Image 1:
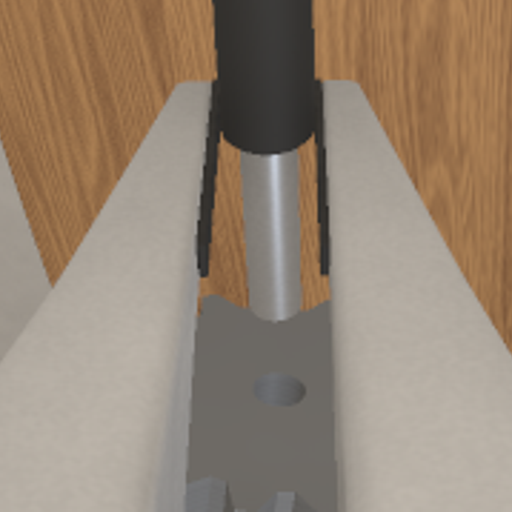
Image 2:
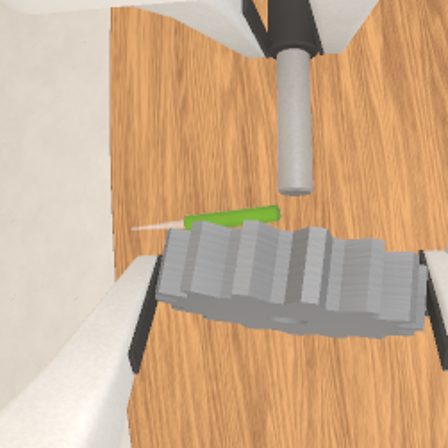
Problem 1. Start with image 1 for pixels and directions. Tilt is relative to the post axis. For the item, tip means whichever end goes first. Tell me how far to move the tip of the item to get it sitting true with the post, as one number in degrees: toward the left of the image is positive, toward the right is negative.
7°

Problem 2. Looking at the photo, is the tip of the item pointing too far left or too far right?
It's pointing too far right.

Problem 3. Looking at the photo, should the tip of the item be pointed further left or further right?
It should be pointed further left.

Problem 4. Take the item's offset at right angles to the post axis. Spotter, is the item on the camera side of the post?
Yes

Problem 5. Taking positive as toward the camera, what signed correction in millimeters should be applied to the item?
-4.3 mm

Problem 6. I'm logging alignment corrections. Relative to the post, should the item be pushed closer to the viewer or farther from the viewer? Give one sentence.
It should be pushed farther from the viewer.

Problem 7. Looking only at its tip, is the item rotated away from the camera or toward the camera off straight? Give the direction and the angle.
Away from the camera, 9°

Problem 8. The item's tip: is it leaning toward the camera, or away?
away

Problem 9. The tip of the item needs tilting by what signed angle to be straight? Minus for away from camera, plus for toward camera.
+9°
